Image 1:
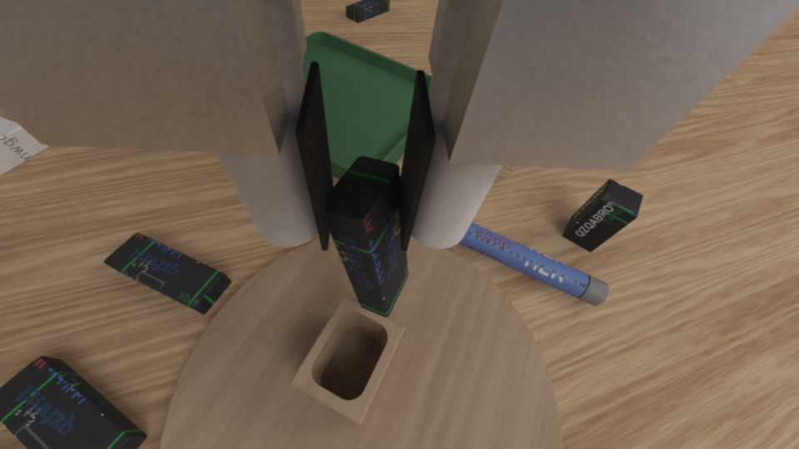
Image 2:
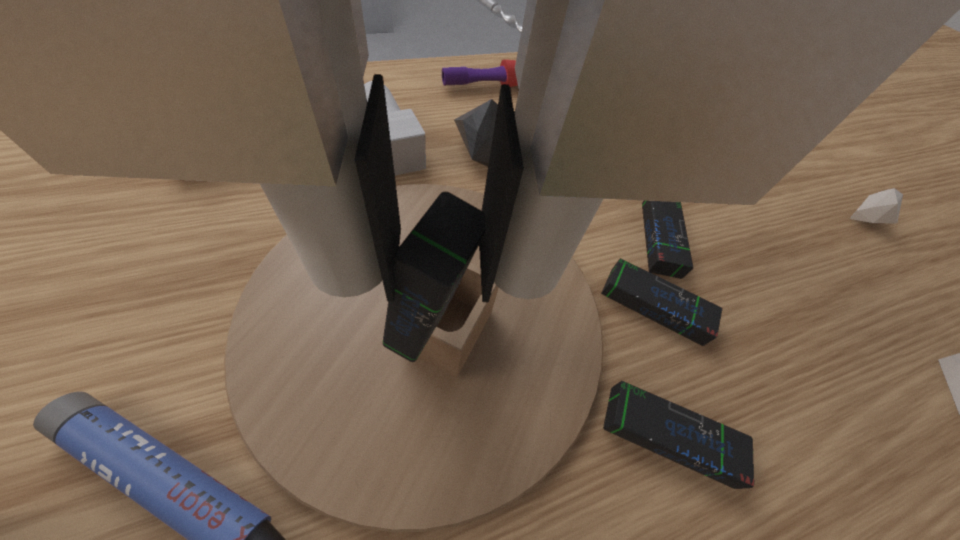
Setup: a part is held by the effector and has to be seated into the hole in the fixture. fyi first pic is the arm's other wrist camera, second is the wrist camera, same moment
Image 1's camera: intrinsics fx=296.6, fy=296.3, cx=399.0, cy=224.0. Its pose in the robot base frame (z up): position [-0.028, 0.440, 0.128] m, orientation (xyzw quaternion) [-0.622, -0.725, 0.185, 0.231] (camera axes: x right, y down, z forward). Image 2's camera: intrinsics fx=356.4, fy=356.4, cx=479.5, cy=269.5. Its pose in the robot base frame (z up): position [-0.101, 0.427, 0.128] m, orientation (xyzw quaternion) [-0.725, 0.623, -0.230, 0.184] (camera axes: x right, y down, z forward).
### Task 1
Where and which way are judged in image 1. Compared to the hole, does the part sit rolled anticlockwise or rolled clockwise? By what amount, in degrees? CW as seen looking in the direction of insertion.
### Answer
1° anticlockwise
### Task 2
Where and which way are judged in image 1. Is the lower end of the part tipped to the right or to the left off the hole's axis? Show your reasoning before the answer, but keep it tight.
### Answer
Lower end at (385, 289)
30 mm back along its center line: (371, 230)
If it were straight, that would be at (393, 239)
The difference has a component of 22.4 px to the left
At about 4.37 px/mm, that's 22.4 / 4.37 = 5.1 mm
Its top leans asin(5.1 / 30) = 10° that way, so its lower end points to the right
Answer: right
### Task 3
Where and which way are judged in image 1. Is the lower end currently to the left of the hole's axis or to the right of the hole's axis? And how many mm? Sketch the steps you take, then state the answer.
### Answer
Lower end at (385, 289), hole at (351, 352)
Gap along the axis ≈ 10.4 mm
Pushed straight in, it lands at (383, 300)
Its miss has a component of 28.2 px to the right
Scale that way ≈ 3.12 px/mm
Offset = 28.2 / 3.12 = 9.0 mm
Answer: 9.0 mm right
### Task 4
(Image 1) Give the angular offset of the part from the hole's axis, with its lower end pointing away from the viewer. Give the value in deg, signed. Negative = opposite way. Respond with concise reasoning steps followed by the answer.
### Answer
If it were straight, the part would be seen about 22° from end-on
It's seen about 27° from end-on
Its top leans 27 - 22 = 5° away from the viewer, so its lower end points toward the viewer
Answer: -5
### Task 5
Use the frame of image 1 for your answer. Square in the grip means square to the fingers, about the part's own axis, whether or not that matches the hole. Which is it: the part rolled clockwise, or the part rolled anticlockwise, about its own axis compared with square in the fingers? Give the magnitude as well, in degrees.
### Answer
28° clockwise
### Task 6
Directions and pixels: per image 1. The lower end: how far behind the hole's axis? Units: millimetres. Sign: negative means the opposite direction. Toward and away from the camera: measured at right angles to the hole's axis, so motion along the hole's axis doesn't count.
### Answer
16.6
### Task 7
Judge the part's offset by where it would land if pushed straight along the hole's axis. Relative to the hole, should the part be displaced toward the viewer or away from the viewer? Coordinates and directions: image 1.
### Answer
Toward the viewer
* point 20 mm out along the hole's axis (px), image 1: (349, 336)
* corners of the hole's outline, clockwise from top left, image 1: (347, 306), (393, 330), (356, 407), (304, 377)
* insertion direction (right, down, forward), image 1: [-0.11, 0.56, 0.82]
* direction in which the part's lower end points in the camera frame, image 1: [0.07, 0.62, 0.78]
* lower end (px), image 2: (413, 328)
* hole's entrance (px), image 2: (450, 294)
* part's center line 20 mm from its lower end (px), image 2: (424, 297)
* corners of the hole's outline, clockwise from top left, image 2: (444, 257), (490, 278), (456, 337), (407, 312)
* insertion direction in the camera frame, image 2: [-0.10, 0.55, 0.83]
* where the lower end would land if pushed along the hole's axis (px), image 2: (415, 343)
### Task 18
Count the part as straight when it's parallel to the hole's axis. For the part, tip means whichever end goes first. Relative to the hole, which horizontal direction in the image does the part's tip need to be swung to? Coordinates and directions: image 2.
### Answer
Right
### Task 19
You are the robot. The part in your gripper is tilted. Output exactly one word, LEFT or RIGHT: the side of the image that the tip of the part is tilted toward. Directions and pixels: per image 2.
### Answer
LEFT
